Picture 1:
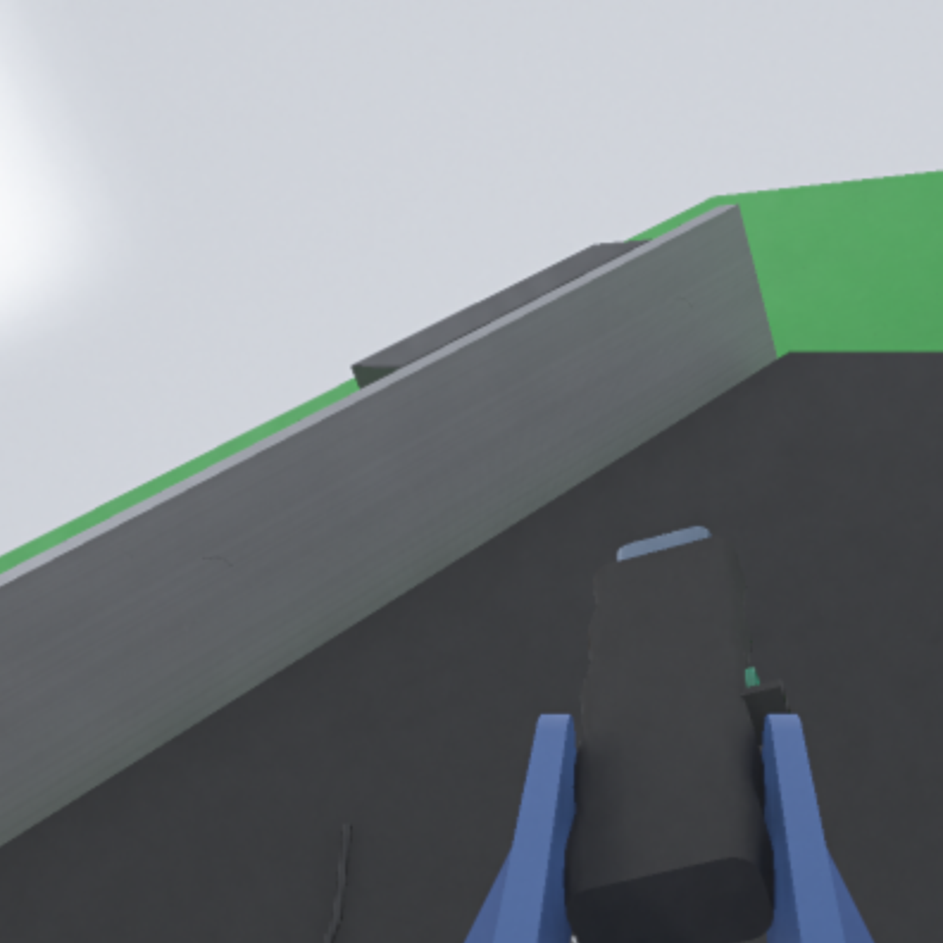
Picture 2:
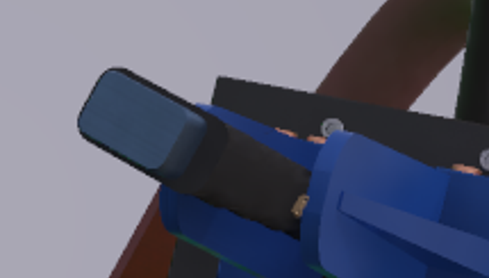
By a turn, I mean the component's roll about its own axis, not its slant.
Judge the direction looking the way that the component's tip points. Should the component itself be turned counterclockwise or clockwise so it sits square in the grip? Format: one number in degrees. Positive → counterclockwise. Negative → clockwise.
-16

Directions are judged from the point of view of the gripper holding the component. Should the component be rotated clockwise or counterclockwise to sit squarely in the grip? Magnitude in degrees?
16 degrees clockwise

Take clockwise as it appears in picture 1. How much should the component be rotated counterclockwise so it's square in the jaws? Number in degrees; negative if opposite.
-16
